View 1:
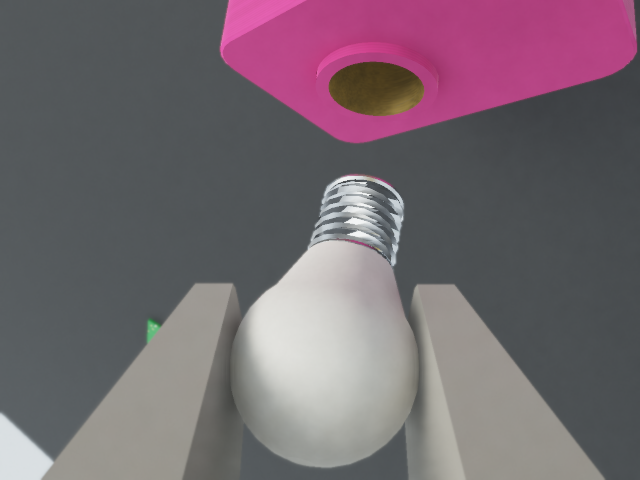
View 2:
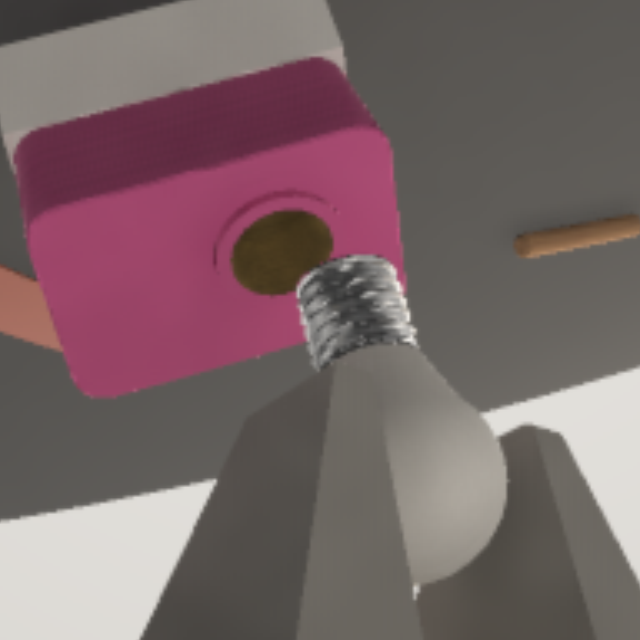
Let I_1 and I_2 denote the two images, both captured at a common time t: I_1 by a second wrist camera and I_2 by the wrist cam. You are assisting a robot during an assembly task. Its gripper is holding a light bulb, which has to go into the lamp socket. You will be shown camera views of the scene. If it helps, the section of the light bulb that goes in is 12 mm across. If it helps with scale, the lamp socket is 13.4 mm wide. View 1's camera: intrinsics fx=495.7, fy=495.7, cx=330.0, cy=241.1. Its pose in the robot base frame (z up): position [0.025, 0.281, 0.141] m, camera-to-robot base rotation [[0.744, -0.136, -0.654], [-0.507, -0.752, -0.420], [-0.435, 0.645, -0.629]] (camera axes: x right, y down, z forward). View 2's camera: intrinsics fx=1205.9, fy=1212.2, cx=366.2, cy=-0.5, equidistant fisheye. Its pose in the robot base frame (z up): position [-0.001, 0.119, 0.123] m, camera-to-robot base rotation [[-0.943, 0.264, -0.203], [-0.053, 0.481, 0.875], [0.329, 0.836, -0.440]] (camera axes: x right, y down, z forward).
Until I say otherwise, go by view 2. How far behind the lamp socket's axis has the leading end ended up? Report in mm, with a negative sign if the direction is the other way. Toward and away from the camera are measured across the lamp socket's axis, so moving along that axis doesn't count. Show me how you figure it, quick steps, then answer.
View 2: leading end at (344, 279), lamp socket at (282, 253)
View 1: leading end at (365, 200), lamp socket at (375, 91)
Let g be the gap along the axis, d the offset away from view 2's camera, and s the offset to the right in view 2
s ≈ 5.3 mm
In view 2 it looks 5.7 mm out along the axis: 0.64 g + 0.76 d - 0.02 s = 5.7
In view 1 it looks 15.3 mm out along the axis: 0.84 g - 0.35 d + 0.41 s = 15.3
Solving: g = 13.9 mm, d = -4.1 mm
So: -4.1
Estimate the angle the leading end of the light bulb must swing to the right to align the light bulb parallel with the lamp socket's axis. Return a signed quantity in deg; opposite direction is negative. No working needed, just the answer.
-10
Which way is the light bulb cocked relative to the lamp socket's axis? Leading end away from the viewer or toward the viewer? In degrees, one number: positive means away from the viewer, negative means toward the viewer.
-18
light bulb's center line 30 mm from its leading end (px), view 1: (315, 401)
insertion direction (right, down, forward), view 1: [0.10, -0.96, 0.27]
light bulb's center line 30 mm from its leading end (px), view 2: (413, 521)
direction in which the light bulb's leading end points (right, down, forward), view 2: [-0.24, -0.71, 0.66]
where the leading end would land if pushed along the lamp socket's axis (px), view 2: (309, 211)
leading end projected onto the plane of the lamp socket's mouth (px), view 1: (372, 115)
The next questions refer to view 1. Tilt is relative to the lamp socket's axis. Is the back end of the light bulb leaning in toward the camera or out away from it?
toward
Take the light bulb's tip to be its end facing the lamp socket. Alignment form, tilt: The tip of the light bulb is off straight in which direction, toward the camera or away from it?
The tip is off straight by 20° away from the camera.
